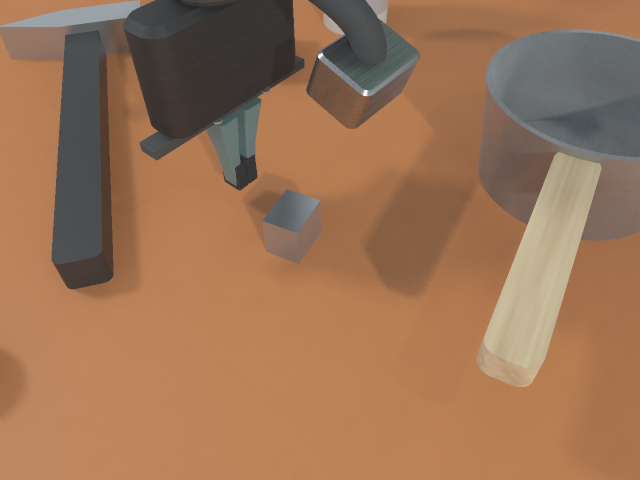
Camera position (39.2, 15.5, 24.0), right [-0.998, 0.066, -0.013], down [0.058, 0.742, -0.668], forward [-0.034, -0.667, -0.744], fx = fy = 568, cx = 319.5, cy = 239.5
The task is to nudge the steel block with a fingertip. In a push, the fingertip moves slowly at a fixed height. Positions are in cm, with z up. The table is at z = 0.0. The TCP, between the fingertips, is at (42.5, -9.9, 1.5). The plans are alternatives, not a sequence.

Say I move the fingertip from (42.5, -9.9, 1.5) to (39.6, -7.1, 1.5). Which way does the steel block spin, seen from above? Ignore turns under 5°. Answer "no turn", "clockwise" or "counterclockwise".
clockwise

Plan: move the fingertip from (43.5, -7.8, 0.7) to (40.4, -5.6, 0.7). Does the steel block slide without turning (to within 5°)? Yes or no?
No

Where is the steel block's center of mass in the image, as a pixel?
(292, 226)

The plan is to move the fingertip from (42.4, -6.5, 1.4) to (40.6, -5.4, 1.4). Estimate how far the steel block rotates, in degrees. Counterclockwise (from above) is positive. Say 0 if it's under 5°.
31

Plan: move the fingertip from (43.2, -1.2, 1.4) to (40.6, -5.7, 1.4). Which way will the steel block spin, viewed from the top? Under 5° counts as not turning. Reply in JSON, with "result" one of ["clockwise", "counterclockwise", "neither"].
{"result": "clockwise"}

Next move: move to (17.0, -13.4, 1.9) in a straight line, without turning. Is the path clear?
No
